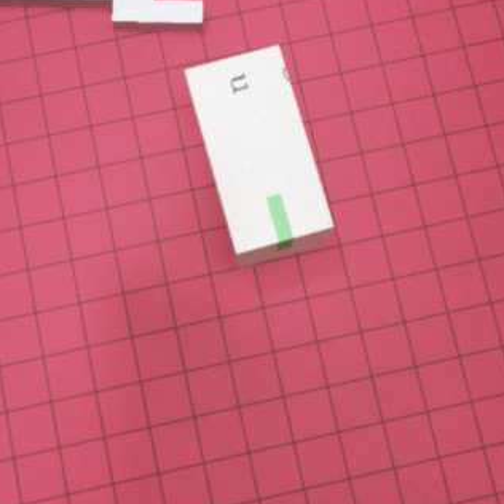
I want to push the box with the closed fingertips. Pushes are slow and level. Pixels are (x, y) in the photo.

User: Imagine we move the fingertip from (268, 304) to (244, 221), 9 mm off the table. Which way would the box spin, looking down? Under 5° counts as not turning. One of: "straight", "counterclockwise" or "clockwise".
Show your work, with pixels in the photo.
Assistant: In the photo, it goes mostly up.
The center of mass is at (257, 161). Projected to the push's height, it's at (257, 169).
The push's line passes left of the center of mass.
Pushing up, left of the center of mass, turns it clockwise.
Answer: clockwise
